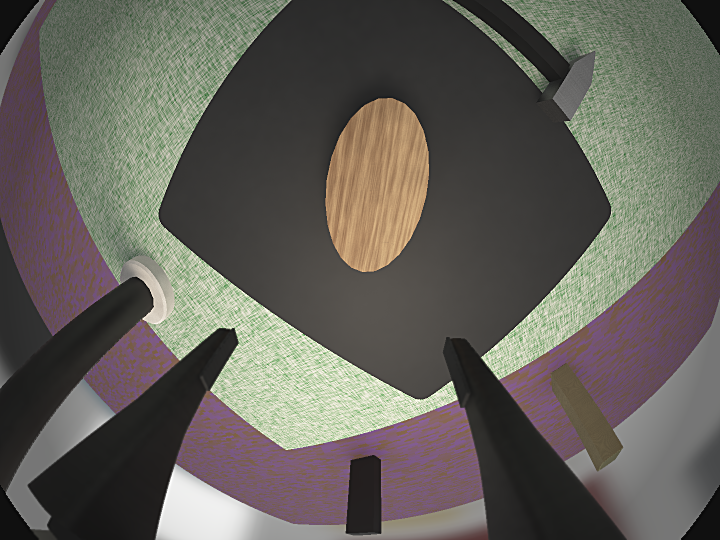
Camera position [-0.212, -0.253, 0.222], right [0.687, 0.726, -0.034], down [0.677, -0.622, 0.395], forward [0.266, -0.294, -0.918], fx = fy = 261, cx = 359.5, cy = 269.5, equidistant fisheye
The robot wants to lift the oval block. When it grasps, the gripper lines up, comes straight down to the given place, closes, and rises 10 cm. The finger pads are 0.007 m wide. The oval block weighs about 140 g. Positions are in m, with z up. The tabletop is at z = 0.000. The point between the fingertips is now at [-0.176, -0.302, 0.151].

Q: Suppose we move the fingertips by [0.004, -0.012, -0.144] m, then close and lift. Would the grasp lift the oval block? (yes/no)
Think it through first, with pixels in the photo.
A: Open fingertips: [306, 244] and [393, 246]
Their height above the table: 0.007 m
Way in: a finger hits the oval block at [397, 250].
Answer: no
